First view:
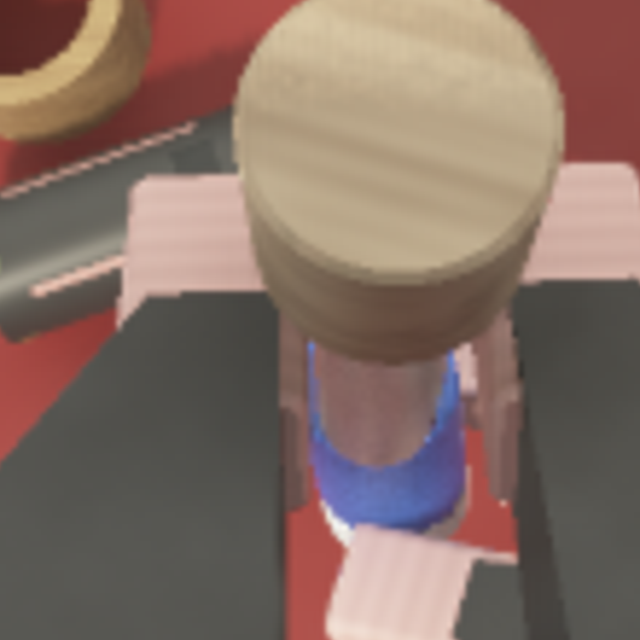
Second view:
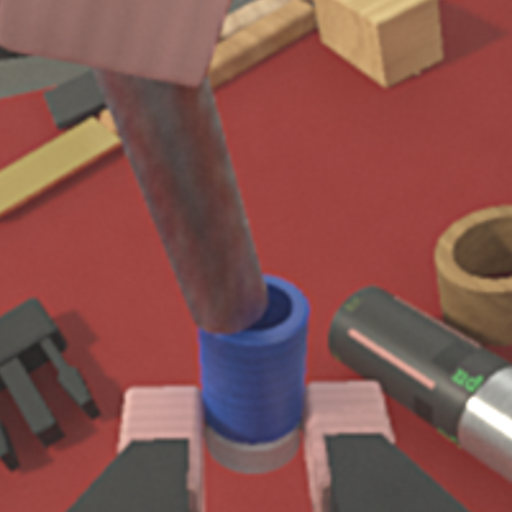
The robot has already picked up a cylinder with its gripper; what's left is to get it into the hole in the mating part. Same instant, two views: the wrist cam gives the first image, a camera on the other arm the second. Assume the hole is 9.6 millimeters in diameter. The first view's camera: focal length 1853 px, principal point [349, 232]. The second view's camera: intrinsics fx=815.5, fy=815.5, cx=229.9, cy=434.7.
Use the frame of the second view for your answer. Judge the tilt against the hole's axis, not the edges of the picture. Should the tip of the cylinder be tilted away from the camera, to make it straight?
No

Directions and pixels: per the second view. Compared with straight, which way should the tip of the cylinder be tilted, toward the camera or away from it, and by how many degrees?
Toward the camera, 10°

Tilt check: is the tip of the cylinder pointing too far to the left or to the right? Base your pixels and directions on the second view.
right

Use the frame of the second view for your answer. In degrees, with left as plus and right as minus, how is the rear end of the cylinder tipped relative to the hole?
+12°

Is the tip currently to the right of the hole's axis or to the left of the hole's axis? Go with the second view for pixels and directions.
Left

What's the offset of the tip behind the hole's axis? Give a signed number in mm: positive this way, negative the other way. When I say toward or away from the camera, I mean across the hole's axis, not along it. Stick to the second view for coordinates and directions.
-1.2

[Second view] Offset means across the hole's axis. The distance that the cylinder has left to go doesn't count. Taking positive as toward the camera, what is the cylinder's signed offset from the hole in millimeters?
+1.2 mm
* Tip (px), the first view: [377, 408]
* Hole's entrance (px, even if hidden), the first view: [375, 381]
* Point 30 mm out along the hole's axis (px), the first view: [340, 184]
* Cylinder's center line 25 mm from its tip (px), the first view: [382, 336]
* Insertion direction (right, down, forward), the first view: [0.09, 0.51, 0.86]
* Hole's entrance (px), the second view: [253, 305]
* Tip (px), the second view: [228, 303]
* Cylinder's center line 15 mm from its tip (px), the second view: [196, 205]
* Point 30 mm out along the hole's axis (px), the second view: [253, 47]
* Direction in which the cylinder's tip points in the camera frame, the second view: [0.22, 0.53, 0.82]
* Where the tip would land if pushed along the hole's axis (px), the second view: [229, 312]
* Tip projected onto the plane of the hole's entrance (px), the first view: [378, 416]

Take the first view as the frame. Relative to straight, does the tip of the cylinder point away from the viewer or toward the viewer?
away

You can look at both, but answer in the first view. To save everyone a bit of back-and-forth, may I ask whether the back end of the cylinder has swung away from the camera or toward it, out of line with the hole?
Toward
